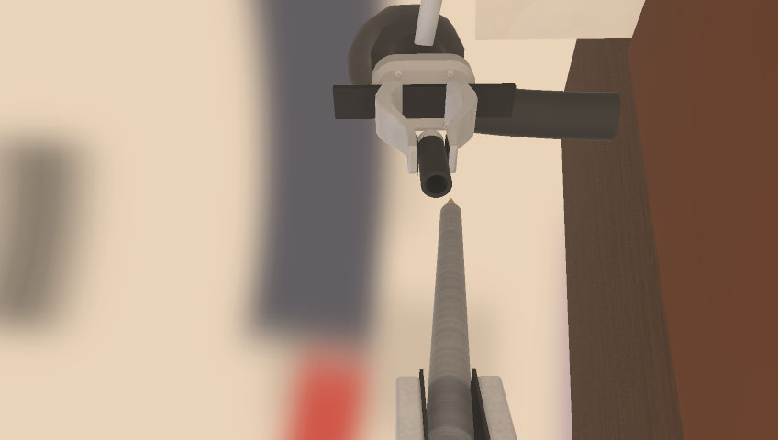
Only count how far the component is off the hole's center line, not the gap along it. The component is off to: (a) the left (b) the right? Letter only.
b

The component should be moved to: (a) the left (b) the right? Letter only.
a

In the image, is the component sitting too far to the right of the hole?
Yes

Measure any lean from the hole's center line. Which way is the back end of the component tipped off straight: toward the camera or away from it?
The back end is tipped toward the camera.

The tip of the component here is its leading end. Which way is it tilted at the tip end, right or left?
right
